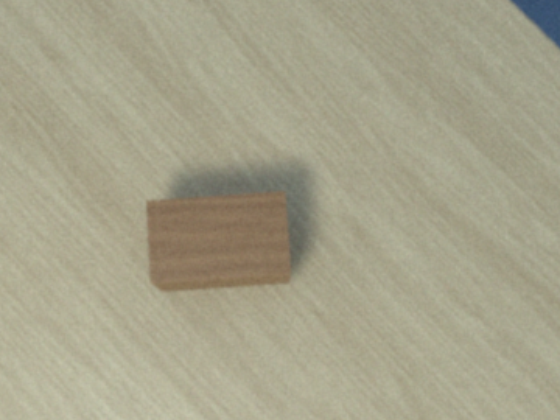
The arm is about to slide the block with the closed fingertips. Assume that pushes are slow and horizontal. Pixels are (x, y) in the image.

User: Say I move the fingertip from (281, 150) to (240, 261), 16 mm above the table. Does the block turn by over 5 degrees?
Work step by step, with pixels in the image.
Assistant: In the image, it goes mostly down.
The center of mass is at (221, 243).
The push's line passes right of the center of mass.
Pushing down, right of the center of mass, turns it clockwise.
Answer: Yes.
